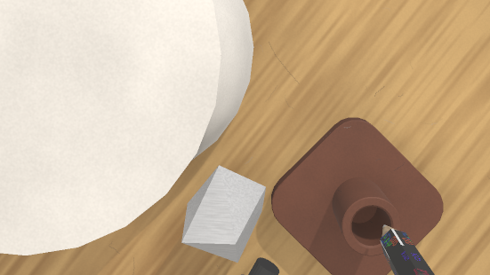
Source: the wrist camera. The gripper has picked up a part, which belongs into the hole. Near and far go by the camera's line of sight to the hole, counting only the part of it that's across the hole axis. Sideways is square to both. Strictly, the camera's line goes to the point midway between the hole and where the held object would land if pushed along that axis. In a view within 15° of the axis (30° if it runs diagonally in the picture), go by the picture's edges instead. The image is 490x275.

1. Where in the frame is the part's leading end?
(384, 226)
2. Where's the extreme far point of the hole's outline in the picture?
(382, 243)
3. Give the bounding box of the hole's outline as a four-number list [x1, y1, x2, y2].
[352, 207, 391, 246]
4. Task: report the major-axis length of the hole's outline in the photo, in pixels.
40
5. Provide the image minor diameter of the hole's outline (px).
39
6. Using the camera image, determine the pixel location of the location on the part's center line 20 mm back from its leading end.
(395, 244)
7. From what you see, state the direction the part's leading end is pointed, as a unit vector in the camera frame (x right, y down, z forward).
[0.00, 0.00, 1.00]
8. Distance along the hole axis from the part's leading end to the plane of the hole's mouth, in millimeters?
7 mm
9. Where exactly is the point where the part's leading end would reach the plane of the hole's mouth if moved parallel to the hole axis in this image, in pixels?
(380, 220)
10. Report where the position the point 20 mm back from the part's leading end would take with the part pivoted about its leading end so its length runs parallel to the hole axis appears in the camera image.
(397, 246)
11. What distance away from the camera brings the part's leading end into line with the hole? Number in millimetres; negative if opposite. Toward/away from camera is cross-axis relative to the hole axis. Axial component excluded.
0
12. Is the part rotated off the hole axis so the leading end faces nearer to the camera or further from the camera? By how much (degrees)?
3 deg further
